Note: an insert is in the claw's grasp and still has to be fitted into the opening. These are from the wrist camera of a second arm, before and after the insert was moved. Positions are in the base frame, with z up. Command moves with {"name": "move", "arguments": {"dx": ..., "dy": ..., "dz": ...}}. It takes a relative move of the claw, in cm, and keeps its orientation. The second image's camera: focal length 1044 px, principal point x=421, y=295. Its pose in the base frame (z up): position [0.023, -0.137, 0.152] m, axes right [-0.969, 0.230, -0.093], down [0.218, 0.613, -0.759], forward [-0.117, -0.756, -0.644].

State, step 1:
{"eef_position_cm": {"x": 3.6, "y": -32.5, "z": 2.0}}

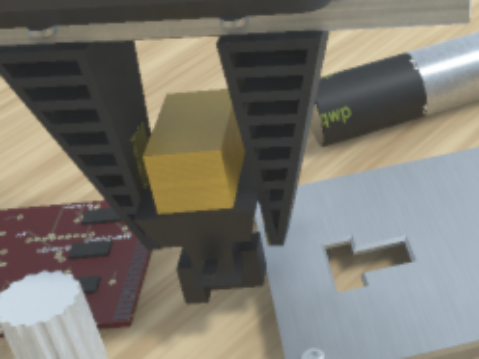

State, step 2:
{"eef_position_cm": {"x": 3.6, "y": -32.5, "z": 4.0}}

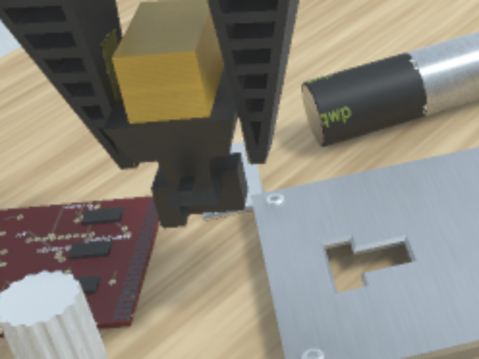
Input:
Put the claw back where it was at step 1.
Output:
{"name": "move", "arguments": {"dx": 0.0, "dy": 0.0, "dz": -2.0}}
